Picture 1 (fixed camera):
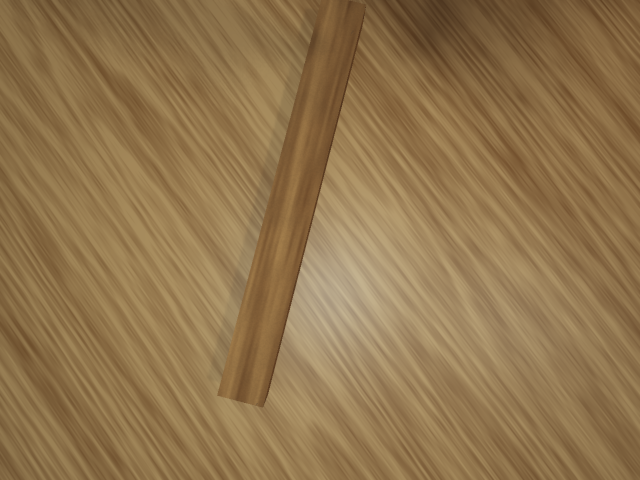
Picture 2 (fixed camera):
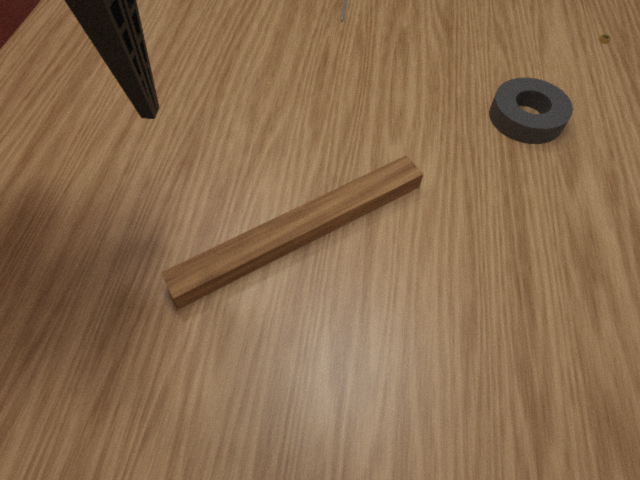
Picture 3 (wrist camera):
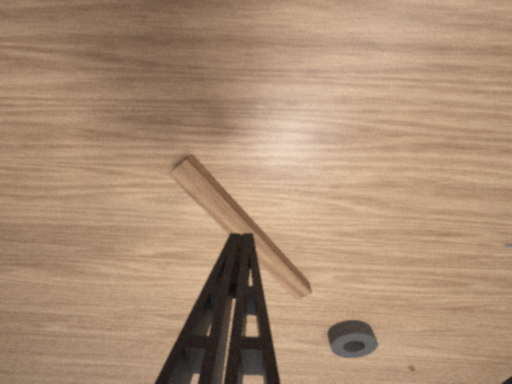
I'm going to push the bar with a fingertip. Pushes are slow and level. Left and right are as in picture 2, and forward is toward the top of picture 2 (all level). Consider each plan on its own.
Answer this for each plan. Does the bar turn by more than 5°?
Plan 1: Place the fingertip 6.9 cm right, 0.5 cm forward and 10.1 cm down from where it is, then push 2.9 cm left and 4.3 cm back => Yes
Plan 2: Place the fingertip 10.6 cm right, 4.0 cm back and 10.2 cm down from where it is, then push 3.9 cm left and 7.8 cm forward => Yes
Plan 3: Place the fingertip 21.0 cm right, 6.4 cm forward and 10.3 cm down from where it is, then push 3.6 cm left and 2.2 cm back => No
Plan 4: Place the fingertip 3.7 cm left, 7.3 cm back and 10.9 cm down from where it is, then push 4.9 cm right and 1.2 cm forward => No
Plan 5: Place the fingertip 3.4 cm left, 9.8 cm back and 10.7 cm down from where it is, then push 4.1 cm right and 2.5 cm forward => No
